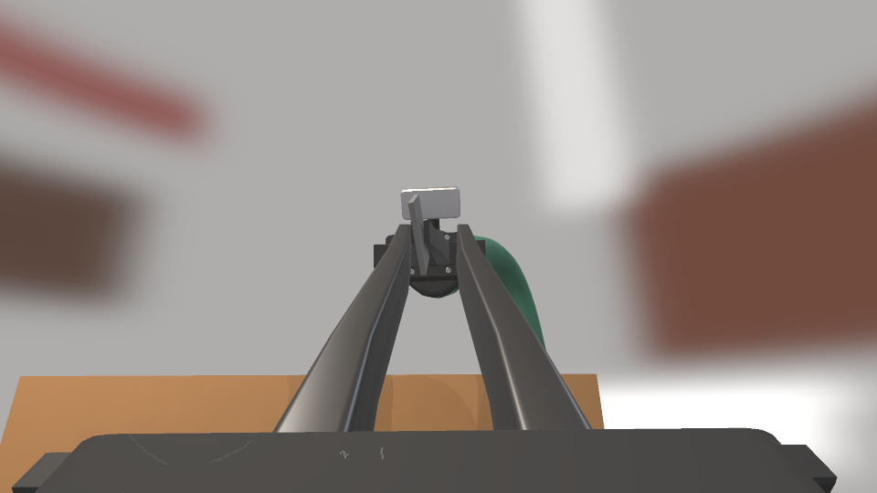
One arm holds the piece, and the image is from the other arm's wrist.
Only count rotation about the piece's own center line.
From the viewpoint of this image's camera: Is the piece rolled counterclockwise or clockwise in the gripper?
Counterclockwise
